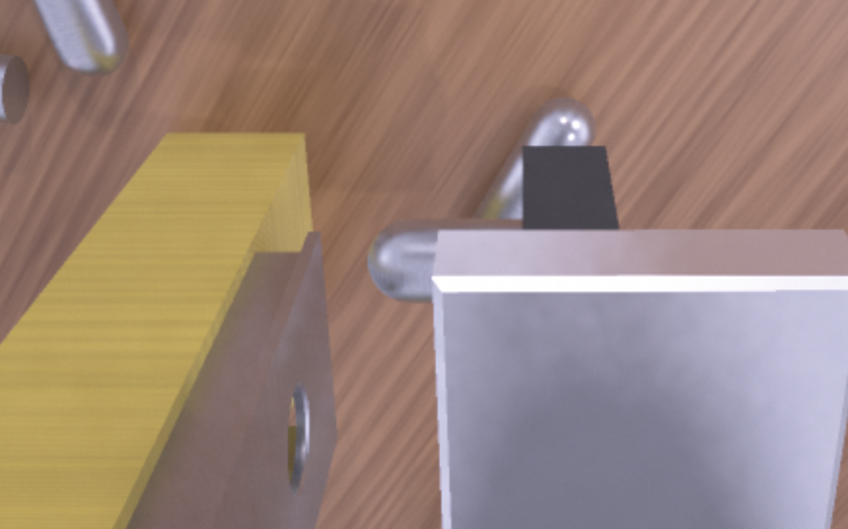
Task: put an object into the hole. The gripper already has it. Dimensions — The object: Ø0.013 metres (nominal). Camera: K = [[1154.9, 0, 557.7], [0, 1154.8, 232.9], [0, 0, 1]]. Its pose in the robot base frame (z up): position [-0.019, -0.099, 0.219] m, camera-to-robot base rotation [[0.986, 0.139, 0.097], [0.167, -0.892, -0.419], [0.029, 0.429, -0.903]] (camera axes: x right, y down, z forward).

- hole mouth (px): x=299, y=439
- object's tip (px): x=368, y=260
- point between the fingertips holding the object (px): x=561, y=246
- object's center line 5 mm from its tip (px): x=401, y=260
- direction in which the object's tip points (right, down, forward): [-1.00, 0.00, -0.03]
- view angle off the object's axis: 82°
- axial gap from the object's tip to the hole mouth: 10.0 mm
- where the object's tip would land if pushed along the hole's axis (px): x=302, y=261
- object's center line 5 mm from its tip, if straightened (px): x=401, y=260
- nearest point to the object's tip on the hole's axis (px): x=366, y=439
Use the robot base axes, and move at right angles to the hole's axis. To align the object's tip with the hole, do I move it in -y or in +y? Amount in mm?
22.5 mm -y
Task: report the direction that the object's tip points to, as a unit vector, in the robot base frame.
[-0.99, -0.15, 0.00]
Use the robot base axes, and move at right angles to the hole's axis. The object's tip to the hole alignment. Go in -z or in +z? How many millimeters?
14.2 mm +z
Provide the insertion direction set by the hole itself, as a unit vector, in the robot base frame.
[-0.99, -0.15, 0.00]
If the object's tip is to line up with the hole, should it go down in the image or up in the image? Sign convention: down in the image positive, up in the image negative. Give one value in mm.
26.9
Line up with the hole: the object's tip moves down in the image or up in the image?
down
